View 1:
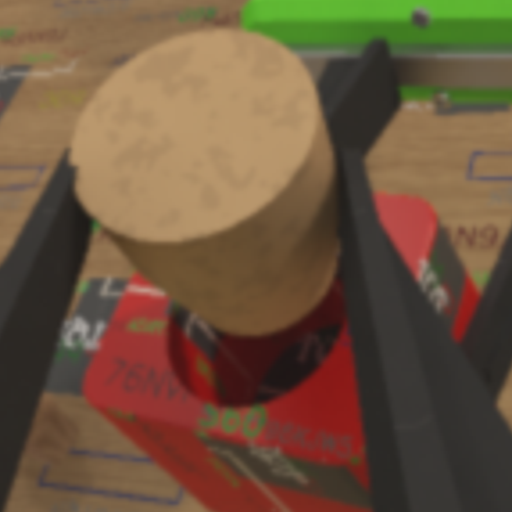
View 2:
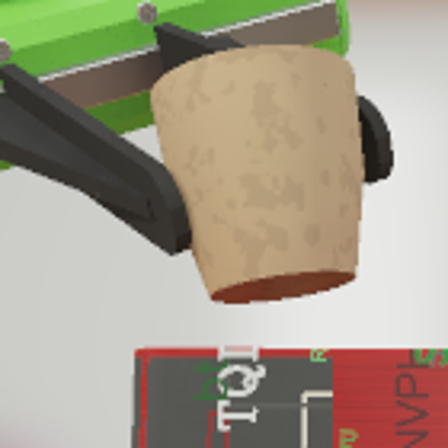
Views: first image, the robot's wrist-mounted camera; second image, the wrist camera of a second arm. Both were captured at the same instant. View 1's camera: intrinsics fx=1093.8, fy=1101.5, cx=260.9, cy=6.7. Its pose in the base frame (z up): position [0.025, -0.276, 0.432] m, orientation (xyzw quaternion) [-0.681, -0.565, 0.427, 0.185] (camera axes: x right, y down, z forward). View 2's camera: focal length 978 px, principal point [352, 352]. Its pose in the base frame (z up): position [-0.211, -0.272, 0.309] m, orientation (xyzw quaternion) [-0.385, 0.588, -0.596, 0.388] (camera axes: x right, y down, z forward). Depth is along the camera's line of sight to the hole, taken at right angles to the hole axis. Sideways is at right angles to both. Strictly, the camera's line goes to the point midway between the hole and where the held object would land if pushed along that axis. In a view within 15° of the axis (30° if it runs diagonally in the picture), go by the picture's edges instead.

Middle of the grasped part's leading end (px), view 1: [259, 260]
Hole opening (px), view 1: [255, 310]
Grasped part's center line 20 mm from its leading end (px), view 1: [218, 179]
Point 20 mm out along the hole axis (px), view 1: [195, 235]
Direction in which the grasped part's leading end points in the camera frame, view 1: [0.26, 0.67, 0.69]
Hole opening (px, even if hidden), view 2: [317, 362]
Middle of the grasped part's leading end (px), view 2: [283, 288]
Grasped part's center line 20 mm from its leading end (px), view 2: [263, 158]
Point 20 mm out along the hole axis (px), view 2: [318, 231]
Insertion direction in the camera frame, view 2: [-0.01, 1.00, -0.10]
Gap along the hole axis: 10.9 mm
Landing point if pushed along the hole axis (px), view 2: [282, 361]
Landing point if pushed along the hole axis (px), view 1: [290, 301]
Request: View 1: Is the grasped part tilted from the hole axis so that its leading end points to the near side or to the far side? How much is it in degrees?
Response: 8° to the far side
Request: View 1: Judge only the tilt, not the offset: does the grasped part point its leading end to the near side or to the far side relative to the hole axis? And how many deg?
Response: 8° to the far side
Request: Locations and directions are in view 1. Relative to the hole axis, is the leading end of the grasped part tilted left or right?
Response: Left
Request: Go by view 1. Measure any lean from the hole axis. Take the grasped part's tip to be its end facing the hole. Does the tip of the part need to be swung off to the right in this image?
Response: Yes.
